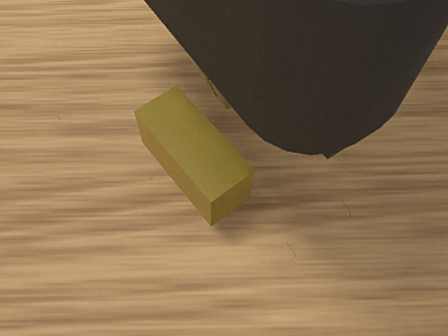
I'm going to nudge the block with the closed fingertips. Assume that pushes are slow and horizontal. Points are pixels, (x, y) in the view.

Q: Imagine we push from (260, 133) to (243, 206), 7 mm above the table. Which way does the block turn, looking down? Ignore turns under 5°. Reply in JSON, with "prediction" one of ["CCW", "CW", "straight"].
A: {"prediction": "CW"}
